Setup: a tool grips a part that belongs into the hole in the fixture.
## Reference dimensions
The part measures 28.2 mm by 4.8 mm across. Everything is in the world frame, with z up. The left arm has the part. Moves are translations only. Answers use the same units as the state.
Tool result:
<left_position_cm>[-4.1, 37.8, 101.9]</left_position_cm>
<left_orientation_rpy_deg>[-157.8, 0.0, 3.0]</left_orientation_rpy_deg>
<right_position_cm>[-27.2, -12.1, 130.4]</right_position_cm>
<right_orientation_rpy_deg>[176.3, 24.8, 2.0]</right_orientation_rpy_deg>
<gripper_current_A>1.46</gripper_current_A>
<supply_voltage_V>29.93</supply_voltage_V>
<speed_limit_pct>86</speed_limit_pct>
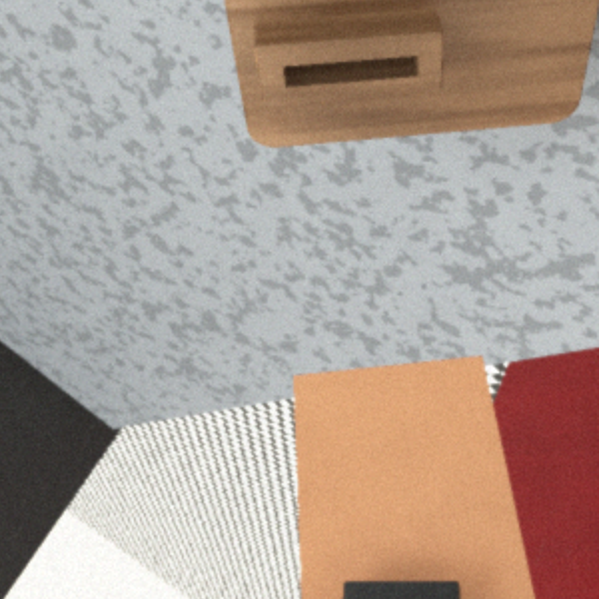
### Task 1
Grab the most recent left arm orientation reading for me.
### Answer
[-157.8, 0.0, 3.0]
